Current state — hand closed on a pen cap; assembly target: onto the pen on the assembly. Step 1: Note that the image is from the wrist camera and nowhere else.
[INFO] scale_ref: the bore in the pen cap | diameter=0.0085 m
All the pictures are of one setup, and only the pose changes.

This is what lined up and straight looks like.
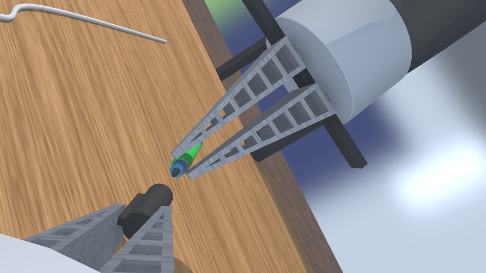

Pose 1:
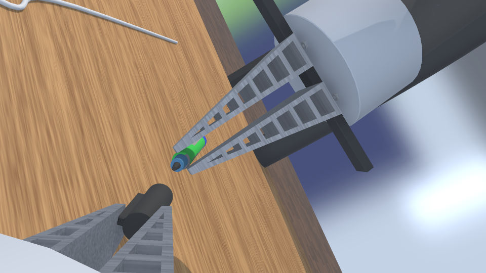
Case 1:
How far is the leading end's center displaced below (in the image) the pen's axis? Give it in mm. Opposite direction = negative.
5
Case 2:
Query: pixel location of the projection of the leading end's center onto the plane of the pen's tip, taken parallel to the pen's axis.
(174, 177)
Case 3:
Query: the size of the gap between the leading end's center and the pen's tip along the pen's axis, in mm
30 mm
